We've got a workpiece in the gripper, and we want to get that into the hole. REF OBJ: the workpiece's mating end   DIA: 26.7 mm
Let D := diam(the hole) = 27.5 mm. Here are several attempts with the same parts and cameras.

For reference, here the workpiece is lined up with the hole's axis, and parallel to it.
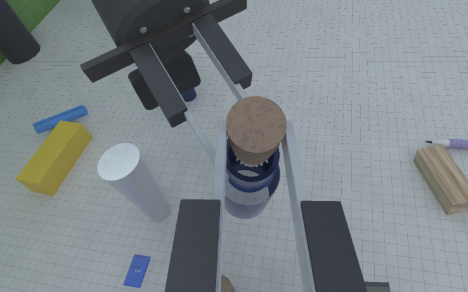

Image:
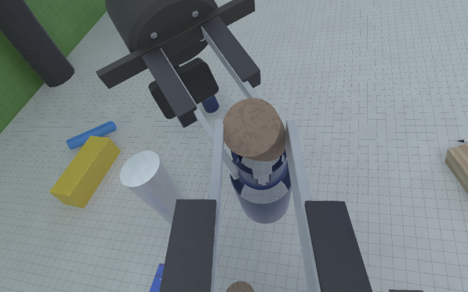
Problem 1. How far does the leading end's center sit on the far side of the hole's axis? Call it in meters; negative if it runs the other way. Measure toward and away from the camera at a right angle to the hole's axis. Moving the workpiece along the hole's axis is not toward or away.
-0.0019
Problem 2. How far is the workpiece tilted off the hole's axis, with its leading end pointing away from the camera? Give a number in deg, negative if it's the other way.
+8
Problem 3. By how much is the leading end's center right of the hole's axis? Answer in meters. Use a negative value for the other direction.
+0.0048
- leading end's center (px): [267, 141]
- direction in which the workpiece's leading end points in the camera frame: [0.31, 0.29, 0.91]

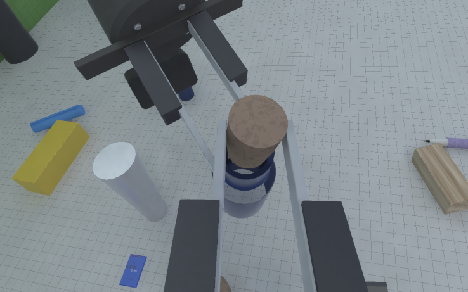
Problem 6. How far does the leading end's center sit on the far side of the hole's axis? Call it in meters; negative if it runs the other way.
-0.0033
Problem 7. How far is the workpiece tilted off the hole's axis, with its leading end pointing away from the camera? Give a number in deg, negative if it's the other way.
-8
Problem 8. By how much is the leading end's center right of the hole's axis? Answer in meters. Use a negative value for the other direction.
+0.0007
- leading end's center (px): [247, 149]
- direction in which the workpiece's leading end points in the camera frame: [-0.14, 0.50, 0.85]

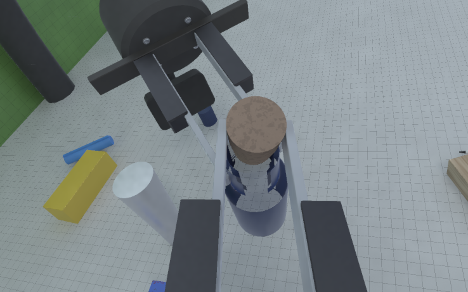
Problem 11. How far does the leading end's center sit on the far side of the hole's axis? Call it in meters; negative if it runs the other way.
-0.0007
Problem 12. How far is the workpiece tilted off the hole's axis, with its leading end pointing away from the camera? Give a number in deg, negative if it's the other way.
+8
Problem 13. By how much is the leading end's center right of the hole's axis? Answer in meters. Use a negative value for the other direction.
+0.0021
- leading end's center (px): [252, 145]
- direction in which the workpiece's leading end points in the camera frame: [-0.02, 0.40, 0.92]

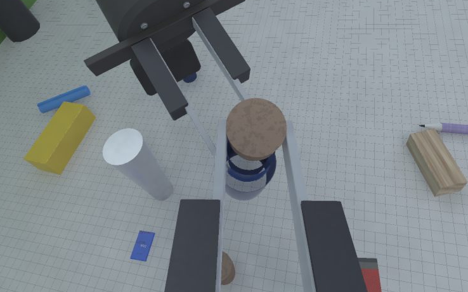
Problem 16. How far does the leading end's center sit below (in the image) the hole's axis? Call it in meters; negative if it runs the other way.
+0.0019
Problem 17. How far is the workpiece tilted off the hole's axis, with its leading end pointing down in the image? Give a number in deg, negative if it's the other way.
-2
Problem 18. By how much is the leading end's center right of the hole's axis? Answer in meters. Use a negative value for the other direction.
+0.0012
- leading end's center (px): [252, 141]
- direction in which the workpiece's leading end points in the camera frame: [-0.01, 0.29, 0.96]

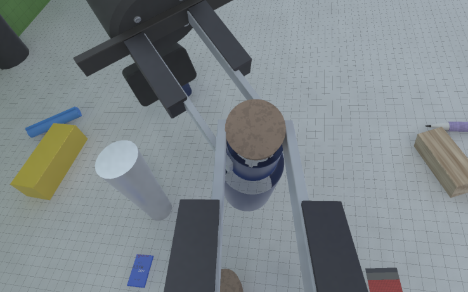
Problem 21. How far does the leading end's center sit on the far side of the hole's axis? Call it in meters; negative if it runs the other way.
-0.0022
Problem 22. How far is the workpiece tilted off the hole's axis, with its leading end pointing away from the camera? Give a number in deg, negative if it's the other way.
+11
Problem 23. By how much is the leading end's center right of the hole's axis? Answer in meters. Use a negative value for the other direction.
+0.0006
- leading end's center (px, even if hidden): [256, 139]
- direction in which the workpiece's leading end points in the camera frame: [0.07, 0.23, 0.97]

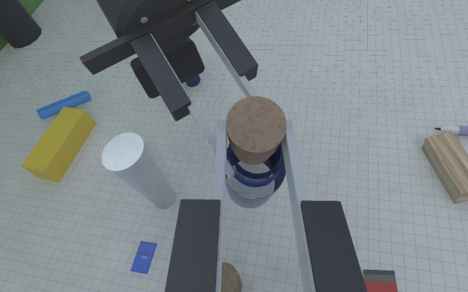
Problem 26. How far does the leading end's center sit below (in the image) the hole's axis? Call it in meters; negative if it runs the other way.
-0.0002
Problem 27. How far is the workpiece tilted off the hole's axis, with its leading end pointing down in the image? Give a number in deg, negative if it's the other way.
+4
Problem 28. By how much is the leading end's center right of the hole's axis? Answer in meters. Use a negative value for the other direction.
-0.0031
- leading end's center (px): [252, 145]
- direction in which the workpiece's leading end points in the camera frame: [-0.02, 0.40, 0.92]
